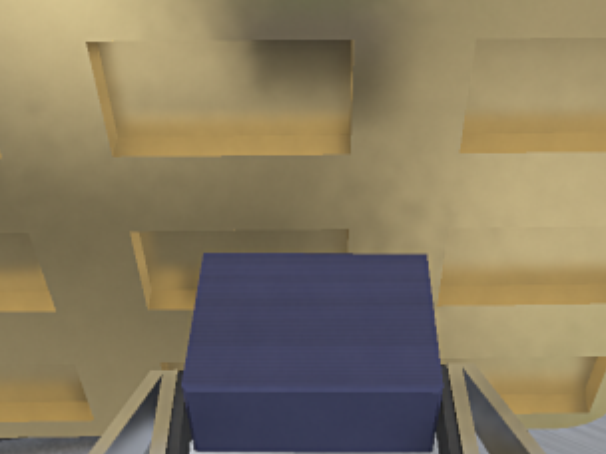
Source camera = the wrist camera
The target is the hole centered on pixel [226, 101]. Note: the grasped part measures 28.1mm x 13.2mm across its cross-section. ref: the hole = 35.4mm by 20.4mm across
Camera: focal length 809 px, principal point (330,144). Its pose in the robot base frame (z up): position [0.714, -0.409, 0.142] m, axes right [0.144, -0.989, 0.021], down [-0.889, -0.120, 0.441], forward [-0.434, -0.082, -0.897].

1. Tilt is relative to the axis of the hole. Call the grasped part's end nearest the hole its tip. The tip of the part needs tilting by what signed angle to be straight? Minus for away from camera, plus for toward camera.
+2°
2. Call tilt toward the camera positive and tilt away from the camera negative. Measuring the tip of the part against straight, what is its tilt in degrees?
-2°
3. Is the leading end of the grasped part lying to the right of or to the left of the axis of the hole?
right
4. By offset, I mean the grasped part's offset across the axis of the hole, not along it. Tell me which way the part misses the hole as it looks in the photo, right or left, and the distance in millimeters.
Right, 13 millimeters
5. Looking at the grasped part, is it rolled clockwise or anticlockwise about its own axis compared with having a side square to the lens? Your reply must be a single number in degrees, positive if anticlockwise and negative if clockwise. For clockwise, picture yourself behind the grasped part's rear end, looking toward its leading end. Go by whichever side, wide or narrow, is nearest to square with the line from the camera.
1
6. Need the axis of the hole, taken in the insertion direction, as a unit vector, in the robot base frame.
[0.25, 0.04, -0.97]
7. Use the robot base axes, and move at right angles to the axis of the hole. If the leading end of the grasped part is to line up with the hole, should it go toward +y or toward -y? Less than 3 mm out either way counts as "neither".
+y
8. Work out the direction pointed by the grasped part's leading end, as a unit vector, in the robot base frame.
[0.23, 0.01, -0.97]
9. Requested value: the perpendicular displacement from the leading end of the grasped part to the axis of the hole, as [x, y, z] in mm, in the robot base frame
[11.2, 14.1, 3.5]
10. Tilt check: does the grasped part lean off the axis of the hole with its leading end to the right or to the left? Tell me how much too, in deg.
right, 1°
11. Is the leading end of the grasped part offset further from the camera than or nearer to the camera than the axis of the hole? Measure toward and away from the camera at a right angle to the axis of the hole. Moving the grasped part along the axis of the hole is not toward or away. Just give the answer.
further
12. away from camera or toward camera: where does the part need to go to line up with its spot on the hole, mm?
toward camera, 13 mm
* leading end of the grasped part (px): (315,285)
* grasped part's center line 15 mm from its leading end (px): (313,383)
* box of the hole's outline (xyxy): [85, 39, 354, 156]
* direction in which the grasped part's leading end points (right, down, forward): [0.00, -0.63, 0.77]
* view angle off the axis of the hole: 38°
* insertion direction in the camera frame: [-0.02, -0.66, 0.75]
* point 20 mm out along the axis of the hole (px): (213,202)
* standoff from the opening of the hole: 22 mm
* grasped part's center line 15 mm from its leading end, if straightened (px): (316,385)
